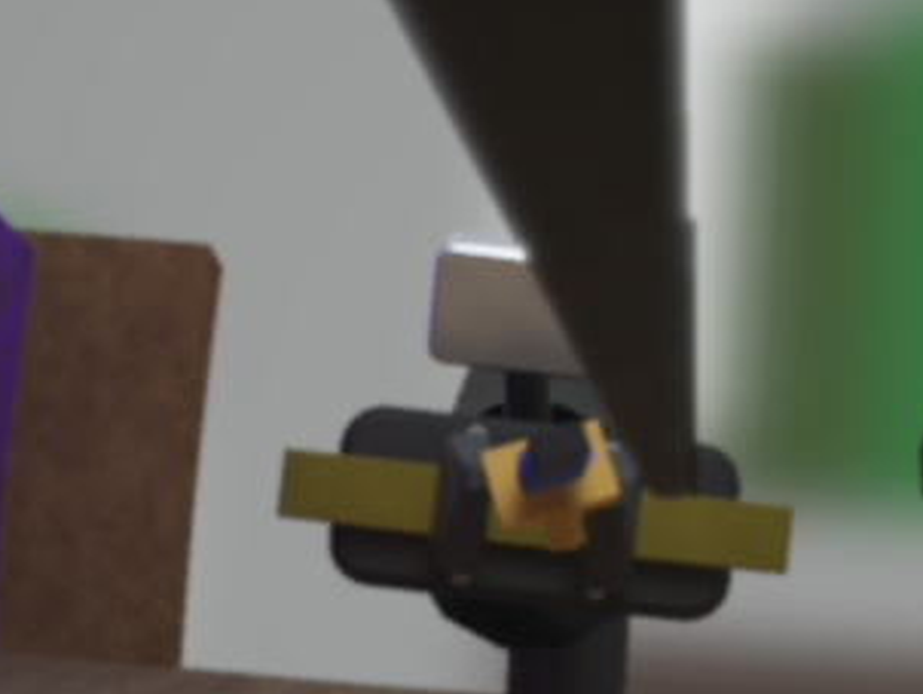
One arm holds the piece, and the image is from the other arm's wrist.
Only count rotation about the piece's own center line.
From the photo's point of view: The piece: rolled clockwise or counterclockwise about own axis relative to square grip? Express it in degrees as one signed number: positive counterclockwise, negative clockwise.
23.1

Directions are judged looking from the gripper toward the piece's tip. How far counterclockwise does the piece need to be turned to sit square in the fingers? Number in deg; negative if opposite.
23.1

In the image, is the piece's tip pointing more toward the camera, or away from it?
Toward

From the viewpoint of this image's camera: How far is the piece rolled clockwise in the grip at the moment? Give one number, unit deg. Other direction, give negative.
-23.1

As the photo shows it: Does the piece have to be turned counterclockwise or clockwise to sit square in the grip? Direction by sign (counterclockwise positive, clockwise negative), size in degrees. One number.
-23.1
